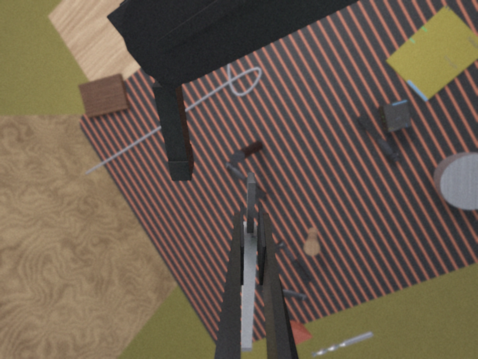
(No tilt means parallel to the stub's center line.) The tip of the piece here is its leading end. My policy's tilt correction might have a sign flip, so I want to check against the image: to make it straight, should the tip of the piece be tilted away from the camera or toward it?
The tip should be tilted toward the camera.
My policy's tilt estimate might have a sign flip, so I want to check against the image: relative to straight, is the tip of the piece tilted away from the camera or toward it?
The tip is tilted away from the camera.
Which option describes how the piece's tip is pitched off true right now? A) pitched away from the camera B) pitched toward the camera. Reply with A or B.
A
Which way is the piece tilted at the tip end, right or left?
Right
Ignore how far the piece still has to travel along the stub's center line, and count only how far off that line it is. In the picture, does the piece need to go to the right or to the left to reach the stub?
It needs to go to the right.
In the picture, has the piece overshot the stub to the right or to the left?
It has overshot to the left.
